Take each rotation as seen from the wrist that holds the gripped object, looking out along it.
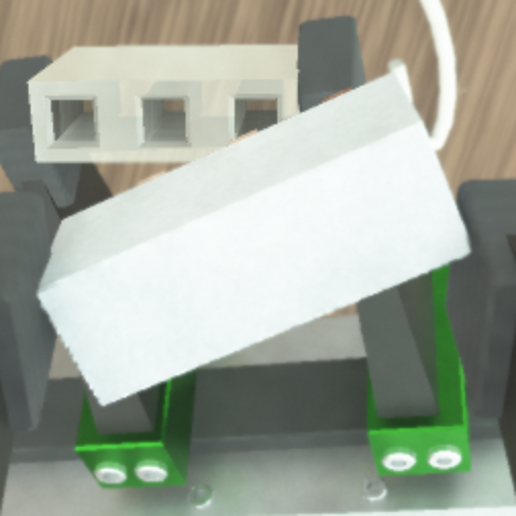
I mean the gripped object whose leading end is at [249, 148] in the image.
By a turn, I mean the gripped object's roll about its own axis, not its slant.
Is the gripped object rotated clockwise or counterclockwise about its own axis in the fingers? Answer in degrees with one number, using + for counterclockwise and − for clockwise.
+23
